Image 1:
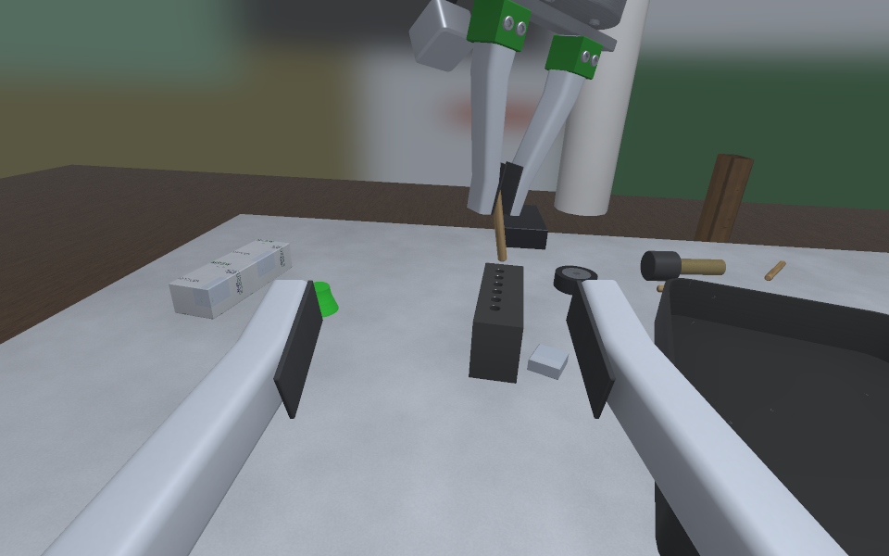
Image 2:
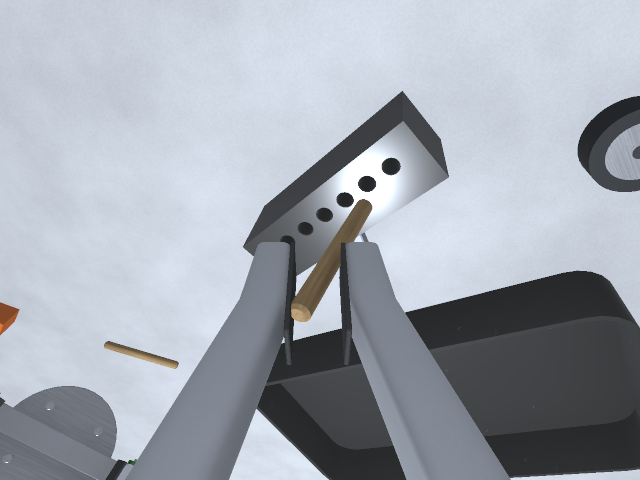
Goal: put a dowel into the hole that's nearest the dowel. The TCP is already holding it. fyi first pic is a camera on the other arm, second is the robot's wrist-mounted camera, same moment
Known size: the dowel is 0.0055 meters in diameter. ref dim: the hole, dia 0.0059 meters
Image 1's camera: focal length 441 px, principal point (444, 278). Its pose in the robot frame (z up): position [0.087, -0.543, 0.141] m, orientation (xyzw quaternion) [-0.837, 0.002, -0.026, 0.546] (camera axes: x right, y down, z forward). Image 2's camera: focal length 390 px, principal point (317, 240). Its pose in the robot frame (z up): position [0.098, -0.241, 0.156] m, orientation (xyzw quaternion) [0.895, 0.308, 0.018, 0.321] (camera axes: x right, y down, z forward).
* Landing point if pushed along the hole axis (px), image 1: (500, 278)
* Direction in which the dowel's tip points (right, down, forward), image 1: [0.15, 0.86, 0.48]
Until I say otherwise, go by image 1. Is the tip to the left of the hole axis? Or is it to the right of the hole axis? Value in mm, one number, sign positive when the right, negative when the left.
+1
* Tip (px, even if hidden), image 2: (364, 205)
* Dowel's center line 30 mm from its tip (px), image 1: (498, 213)
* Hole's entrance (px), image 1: (498, 277)
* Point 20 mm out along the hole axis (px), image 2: (362, 214)
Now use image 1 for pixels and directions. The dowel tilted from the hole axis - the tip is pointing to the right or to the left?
Right
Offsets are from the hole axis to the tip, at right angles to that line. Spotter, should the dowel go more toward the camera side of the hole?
No
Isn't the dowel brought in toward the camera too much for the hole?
Yes
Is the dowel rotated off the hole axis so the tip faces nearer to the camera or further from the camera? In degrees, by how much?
Further, 7 deg
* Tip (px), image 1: (502, 260)
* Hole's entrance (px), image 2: (367, 183)
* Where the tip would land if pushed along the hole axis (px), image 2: (367, 188)
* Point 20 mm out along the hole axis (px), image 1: (501, 246)
